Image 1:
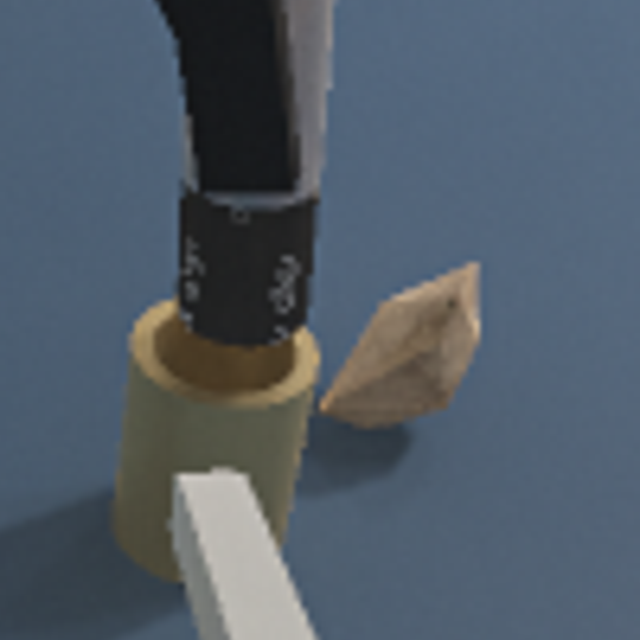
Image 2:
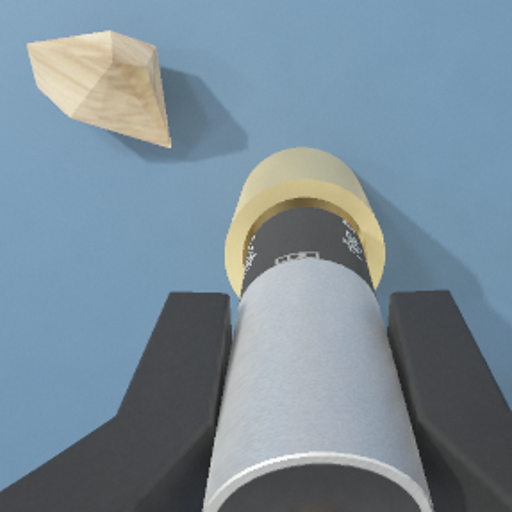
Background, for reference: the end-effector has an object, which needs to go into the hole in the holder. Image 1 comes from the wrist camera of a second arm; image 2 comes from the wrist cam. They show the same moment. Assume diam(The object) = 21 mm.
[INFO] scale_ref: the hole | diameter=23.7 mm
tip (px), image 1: [242, 310]
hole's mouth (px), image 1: [225, 348]
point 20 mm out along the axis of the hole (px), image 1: [240, 244]
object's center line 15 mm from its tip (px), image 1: [247, 229]
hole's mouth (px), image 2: [304, 257]
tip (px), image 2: [305, 261]
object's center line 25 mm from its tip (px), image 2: [308, 324]
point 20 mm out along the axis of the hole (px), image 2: [307, 294]
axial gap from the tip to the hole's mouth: 7.8 mm
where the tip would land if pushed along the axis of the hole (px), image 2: [304, 248]
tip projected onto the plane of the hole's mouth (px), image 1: [236, 350]

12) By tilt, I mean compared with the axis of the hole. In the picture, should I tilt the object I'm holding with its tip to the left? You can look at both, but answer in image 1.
Yes
